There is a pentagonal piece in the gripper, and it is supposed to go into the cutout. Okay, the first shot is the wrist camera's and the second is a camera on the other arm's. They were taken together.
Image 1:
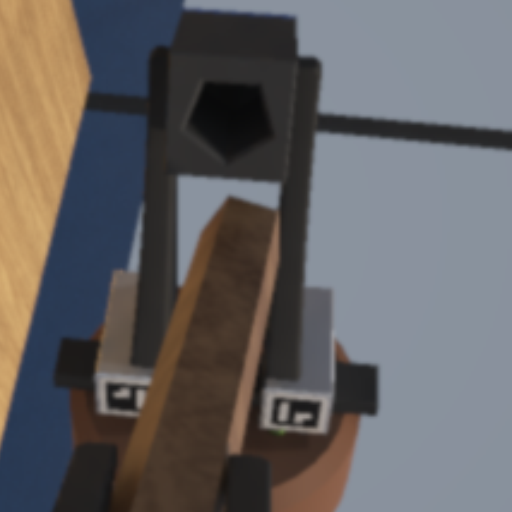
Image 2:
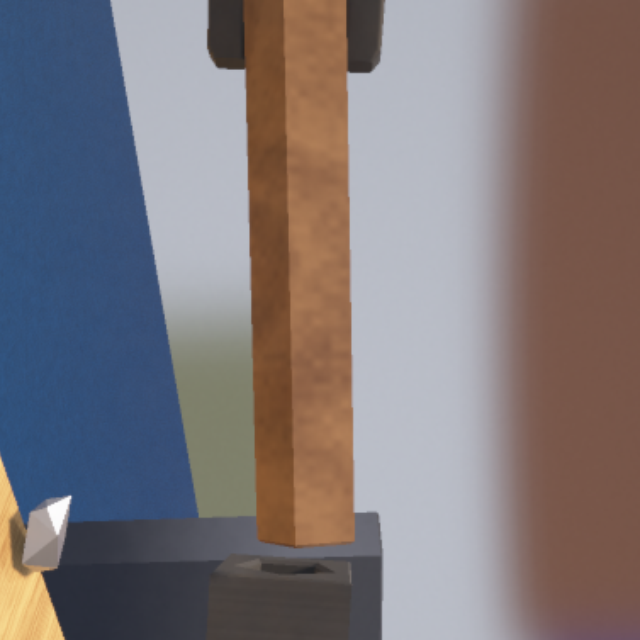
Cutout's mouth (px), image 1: (228, 119)
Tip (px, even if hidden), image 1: (244, 231)
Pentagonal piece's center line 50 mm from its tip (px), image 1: (205, 376)
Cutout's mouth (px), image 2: (285, 566)
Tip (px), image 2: (309, 540)
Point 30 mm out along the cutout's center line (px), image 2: (295, 402)
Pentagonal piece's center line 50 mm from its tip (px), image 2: (302, 219)
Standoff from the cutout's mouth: 7.3 mm
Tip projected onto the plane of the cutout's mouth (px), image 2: (306, 586)
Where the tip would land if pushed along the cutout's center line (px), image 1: (245, 215)

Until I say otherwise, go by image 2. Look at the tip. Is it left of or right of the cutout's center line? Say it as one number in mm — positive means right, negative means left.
+3.8

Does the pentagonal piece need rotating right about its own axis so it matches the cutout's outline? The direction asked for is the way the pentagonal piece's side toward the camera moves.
Yes

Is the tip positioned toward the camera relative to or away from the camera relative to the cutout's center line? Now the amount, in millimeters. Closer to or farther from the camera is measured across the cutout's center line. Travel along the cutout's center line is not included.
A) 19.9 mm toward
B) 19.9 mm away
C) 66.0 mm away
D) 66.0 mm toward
A

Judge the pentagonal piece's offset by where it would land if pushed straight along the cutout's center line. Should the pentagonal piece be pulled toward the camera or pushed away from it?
pushed

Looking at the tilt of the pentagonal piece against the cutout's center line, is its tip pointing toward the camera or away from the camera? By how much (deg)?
Away, 2°

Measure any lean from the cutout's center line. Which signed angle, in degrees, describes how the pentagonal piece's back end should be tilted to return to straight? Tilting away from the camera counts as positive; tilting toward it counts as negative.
+2°
